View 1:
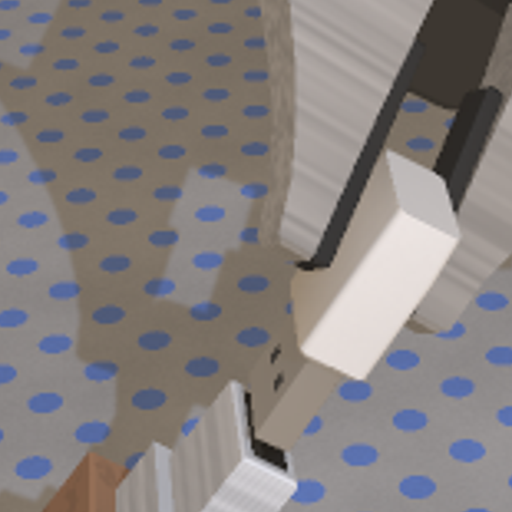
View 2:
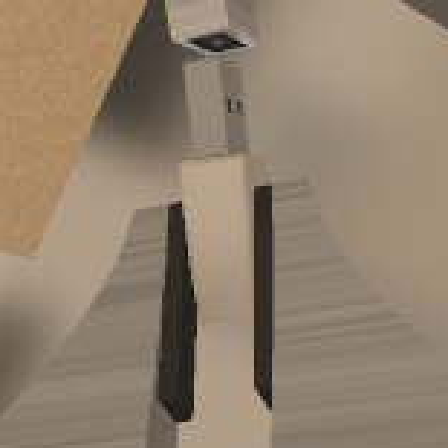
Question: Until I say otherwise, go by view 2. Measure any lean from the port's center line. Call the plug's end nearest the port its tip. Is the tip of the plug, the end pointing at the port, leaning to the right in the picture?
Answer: Yes

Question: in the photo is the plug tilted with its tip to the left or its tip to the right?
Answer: right

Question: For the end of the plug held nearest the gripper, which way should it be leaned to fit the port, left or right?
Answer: right

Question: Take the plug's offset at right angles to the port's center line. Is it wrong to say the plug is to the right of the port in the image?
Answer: Yes

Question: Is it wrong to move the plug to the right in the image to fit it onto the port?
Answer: No
